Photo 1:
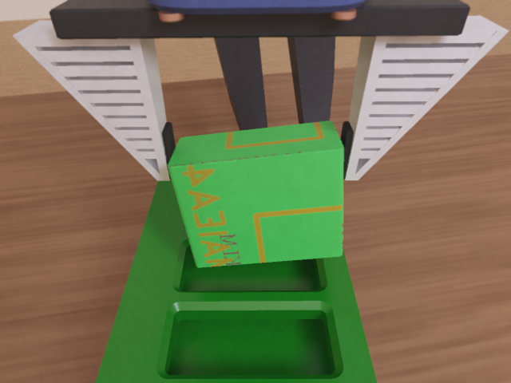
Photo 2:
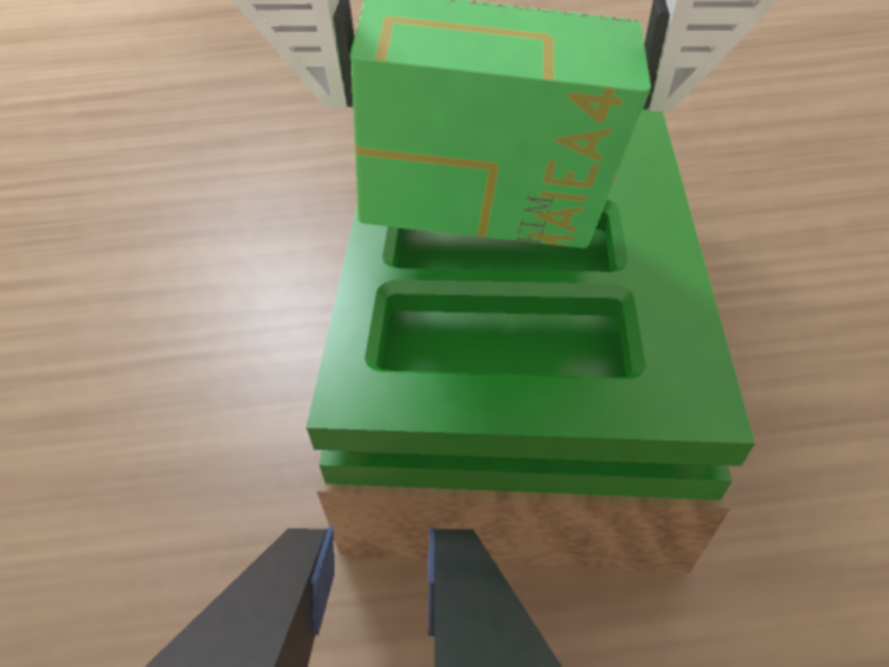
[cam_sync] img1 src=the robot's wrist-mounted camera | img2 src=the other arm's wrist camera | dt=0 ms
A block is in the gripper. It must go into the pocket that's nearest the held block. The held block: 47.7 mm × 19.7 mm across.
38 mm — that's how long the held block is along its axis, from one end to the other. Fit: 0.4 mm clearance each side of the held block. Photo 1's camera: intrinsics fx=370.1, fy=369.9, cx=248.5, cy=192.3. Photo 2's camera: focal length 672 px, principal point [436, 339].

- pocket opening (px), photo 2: [503, 232]
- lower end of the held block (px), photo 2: [475, 201]
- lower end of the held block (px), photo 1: [267, 242]

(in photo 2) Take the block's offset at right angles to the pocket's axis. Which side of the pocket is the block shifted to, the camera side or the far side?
The camera side, 1.3 mm.

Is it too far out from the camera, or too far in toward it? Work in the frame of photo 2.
Too far in toward the camera, 1.3 mm.

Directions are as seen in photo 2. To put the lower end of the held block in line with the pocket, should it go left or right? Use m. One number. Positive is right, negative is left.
0.0062

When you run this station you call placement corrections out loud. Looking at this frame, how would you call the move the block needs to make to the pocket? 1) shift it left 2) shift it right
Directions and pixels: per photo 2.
2
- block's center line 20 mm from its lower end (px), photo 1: [261, 193]
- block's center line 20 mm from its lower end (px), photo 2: [488, 124]
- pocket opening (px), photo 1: [249, 263]
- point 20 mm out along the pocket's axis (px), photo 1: [249, 222]
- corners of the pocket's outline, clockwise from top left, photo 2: [400, 202], [609, 204], [619, 265], [390, 261]
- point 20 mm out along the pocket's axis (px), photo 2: [507, 154]
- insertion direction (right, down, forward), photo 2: [0.04, 0.65, 0.76]
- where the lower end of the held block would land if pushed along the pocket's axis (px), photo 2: [475, 235]

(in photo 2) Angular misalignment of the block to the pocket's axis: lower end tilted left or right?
left

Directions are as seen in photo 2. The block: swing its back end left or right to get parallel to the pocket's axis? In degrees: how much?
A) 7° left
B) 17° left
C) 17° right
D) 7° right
A

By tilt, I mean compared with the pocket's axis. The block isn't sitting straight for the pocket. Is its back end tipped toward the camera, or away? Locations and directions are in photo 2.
Toward

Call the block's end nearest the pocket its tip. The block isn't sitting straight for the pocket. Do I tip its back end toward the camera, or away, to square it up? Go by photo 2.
Away
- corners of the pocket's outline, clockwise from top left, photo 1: [185, 242], [314, 241], [322, 286], [177, 287]
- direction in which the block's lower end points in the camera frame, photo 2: [-0.07, 0.54, 0.84]
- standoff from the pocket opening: 0.0094 m
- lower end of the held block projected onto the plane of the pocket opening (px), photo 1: [267, 260]
